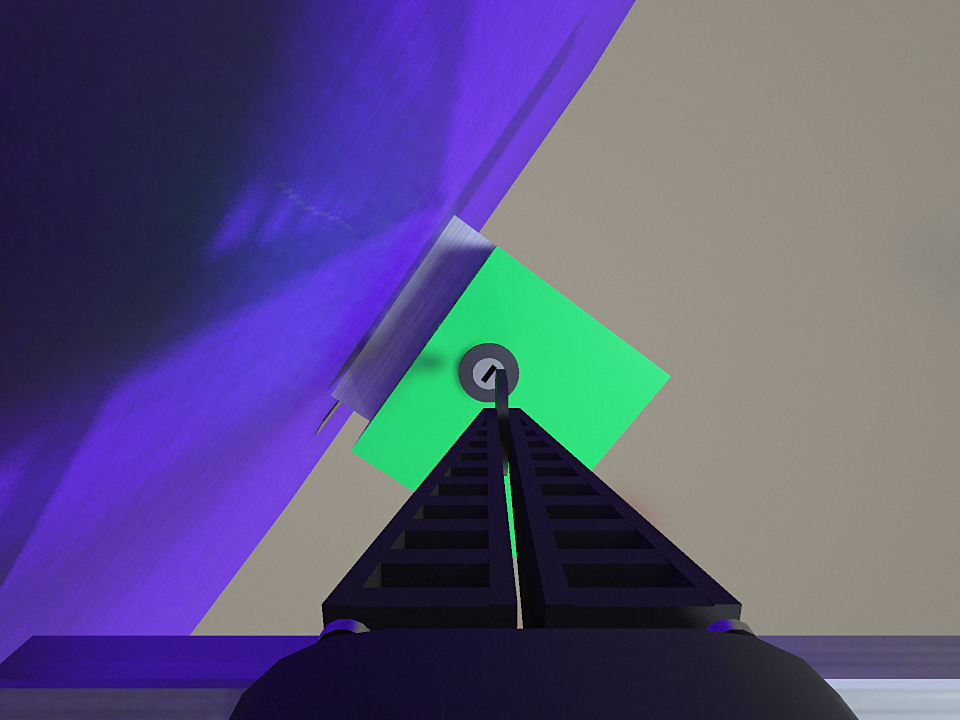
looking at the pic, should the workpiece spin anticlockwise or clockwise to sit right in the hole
clockwise
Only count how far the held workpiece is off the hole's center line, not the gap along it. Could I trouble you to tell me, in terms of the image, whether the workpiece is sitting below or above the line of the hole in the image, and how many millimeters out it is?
Above, 5 mm
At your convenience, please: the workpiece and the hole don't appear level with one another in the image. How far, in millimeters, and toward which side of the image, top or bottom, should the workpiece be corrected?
Toward the bottom, 5 mm
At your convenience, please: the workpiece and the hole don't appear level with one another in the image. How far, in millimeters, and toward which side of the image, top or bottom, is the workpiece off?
Toward the top, 5 mm
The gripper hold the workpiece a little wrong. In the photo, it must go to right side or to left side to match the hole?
Left side
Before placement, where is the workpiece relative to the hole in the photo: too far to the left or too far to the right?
It's too far to the right.
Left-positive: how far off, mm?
-3 mm
